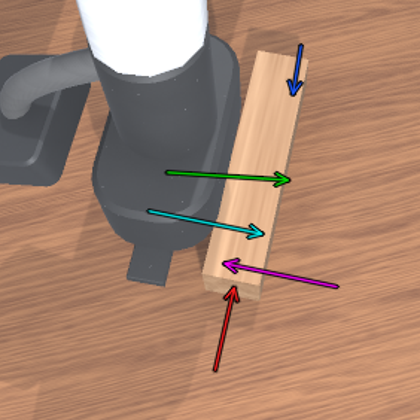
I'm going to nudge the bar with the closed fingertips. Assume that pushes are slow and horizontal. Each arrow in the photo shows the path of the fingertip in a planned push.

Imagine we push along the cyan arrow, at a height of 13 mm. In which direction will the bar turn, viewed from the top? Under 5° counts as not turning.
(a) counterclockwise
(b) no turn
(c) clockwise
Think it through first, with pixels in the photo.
The push goes from [148, 211] to [261, 233].
In the photo, it goes mostly right.
The center of mass is at [258, 171].
The push's line passes below the center of mass.
Pushing right, below the center of mass, turns it counterclockwise.
Answer: a
